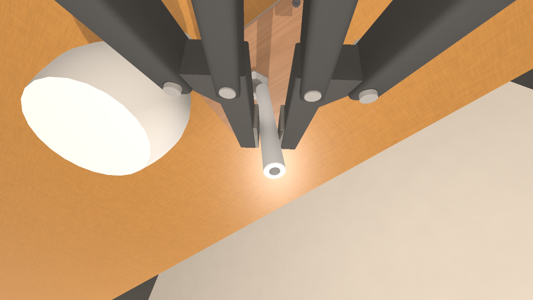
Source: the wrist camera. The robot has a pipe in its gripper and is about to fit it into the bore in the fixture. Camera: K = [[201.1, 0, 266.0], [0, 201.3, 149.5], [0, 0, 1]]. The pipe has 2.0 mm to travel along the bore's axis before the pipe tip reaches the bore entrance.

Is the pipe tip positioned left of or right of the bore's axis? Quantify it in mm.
right, 5.1 mm

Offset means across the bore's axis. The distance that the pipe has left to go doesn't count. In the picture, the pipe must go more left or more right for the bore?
More left

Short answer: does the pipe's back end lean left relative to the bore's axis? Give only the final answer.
no

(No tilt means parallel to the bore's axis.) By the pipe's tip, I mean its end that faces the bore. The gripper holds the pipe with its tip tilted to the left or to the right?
The tip is tilted to the left.

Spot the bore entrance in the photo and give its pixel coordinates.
(255, 86)

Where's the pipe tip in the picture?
(262, 89)

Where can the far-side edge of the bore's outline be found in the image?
(254, 92)

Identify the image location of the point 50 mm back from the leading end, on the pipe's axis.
(268, 128)

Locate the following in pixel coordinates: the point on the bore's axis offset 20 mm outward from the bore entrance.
(252, 97)

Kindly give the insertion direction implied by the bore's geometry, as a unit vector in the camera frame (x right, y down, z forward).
[0.03, -0.61, 0.79]

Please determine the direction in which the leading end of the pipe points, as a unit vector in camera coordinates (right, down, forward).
[-0.08, -0.63, 0.78]

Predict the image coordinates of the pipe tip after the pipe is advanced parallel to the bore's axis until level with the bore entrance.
(262, 88)

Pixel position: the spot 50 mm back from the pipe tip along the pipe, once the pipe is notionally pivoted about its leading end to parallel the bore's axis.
(257, 126)
